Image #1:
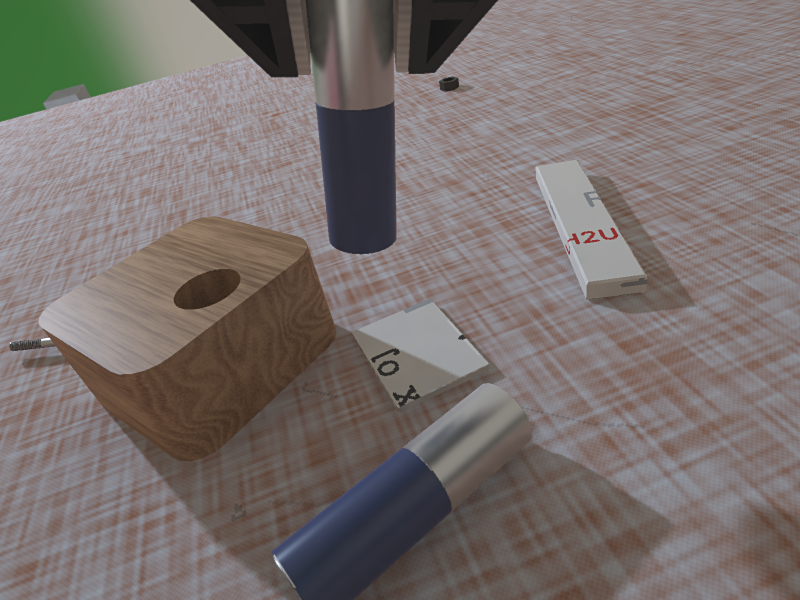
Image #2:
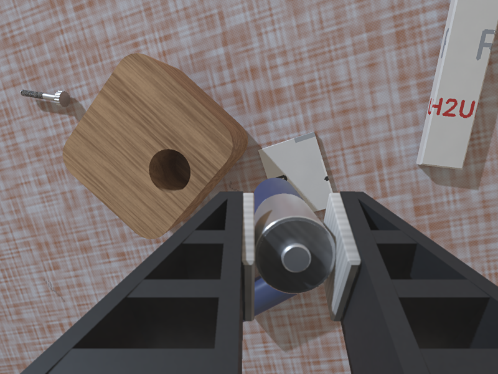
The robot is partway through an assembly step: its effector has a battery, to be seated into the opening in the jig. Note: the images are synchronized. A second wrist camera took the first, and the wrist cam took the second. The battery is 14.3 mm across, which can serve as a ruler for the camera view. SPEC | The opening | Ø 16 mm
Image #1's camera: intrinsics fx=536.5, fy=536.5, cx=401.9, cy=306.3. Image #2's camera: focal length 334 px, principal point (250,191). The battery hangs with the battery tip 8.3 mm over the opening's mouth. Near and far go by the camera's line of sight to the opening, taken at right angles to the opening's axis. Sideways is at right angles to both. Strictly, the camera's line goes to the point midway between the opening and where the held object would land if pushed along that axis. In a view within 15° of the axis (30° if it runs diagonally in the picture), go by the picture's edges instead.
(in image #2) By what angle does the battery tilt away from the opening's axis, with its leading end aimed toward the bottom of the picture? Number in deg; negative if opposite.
1.1
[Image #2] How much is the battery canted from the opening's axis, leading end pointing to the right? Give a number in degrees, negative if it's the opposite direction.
-10.4
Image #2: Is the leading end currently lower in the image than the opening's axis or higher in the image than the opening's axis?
Lower
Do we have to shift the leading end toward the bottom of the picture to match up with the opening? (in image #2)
No
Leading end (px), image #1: (363,238)
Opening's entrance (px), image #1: (207,288)
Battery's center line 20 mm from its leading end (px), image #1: (357,145)
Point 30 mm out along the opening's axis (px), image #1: (147,169)
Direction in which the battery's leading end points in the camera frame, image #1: [0.01, 0.81, 0.58]
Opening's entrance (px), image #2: (169,171)
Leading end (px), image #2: (274,199)
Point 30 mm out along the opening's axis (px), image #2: (124,185)
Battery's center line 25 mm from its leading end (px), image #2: (282,219)
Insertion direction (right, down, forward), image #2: [0.18, -0.19, 0.97]
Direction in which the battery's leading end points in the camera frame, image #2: [0.00, -0.17, 0.99]
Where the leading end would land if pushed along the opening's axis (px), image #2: (277,194)
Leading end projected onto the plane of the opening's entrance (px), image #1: (371,270)
